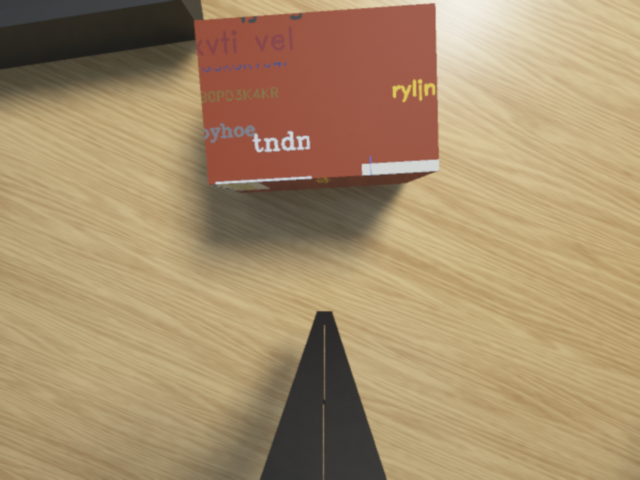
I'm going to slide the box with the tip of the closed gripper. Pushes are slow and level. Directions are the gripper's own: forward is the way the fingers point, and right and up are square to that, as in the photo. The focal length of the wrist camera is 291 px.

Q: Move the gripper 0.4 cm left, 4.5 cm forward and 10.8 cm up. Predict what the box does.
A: It slides along with almost no turn.

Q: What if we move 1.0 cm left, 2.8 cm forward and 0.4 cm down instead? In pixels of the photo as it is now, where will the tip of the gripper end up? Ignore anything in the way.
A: (308, 293)

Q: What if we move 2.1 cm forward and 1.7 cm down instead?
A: (324, 316)

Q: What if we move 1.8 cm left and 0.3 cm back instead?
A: (290, 323)

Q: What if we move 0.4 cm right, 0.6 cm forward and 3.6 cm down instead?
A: (330, 358)
